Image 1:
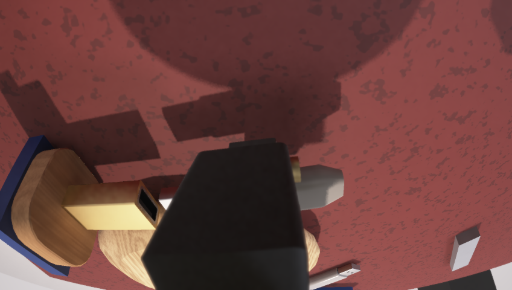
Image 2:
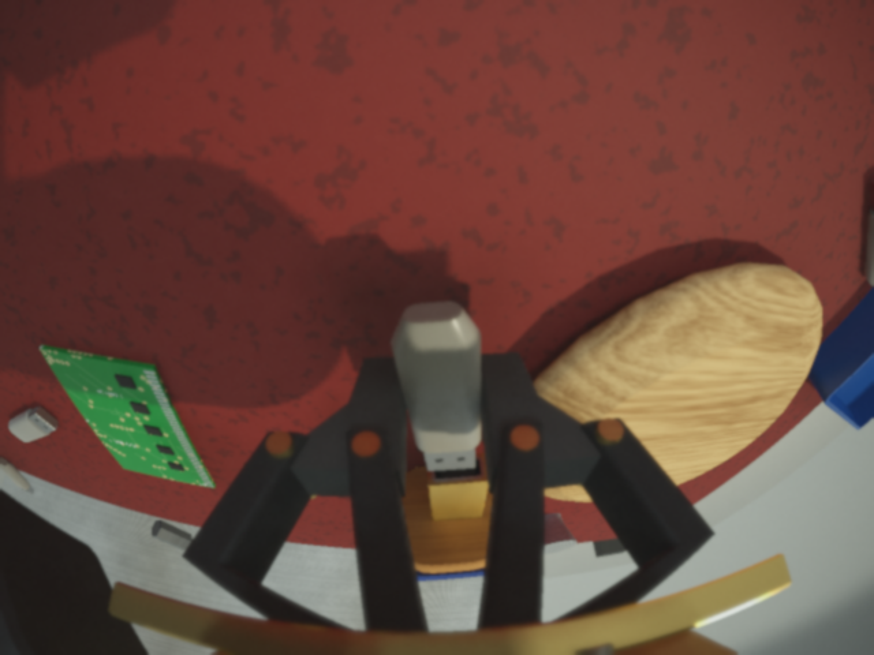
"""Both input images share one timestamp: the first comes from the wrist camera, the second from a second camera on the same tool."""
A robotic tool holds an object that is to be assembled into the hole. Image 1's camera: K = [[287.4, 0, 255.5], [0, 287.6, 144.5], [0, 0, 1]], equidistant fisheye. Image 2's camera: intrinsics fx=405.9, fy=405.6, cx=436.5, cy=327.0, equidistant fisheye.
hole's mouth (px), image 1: (148, 205)
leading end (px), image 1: (167, 205)
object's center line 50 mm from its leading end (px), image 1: (336, 184)
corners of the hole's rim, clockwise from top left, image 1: (141, 187), (157, 209), (155, 222), (138, 201)
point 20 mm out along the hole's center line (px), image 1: (207, 201)
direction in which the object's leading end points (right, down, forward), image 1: [-0.98, 0.15, 0.12]
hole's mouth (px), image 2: (457, 469)
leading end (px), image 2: (451, 461)
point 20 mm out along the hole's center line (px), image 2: (458, 432)
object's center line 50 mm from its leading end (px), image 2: (433, 319)
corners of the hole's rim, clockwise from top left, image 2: (433, 462), (479, 459), (481, 475), (434, 479)
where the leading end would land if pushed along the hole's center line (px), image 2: (451, 474)
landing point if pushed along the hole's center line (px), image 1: (145, 206)
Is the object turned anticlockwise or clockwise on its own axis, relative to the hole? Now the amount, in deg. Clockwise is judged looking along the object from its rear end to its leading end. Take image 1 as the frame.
clockwise, 2°
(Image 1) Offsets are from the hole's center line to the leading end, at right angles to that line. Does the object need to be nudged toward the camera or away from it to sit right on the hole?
Away from it
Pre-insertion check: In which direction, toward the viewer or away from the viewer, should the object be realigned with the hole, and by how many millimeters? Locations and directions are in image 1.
Away from the viewer, 2.5 mm
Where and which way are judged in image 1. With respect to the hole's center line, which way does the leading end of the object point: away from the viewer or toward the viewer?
away
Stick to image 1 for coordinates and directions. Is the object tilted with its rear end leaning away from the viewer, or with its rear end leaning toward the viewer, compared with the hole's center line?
toward
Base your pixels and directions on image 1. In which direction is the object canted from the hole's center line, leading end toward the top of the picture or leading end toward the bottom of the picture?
down
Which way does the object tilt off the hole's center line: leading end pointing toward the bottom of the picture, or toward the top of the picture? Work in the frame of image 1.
down
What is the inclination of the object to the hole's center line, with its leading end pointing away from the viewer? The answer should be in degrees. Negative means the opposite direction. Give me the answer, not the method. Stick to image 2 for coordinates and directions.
+1
